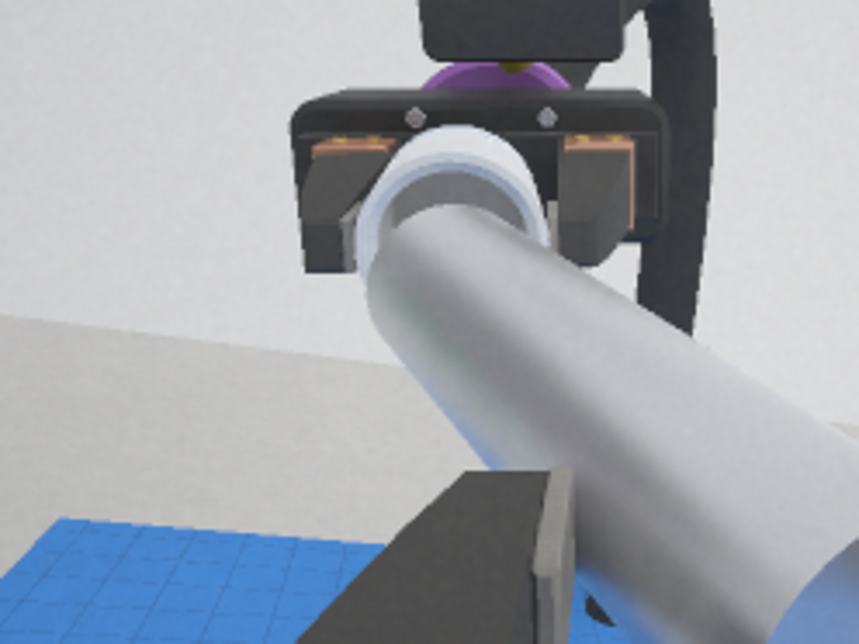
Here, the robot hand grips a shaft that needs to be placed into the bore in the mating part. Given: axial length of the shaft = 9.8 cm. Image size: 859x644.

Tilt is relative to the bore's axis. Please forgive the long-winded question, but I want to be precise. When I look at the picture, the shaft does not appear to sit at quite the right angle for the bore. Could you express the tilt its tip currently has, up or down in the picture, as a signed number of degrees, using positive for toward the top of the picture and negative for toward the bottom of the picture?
+4°
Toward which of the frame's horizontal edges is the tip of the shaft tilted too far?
Toward the top edge
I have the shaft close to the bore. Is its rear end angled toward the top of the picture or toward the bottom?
Bottom
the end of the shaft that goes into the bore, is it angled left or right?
left
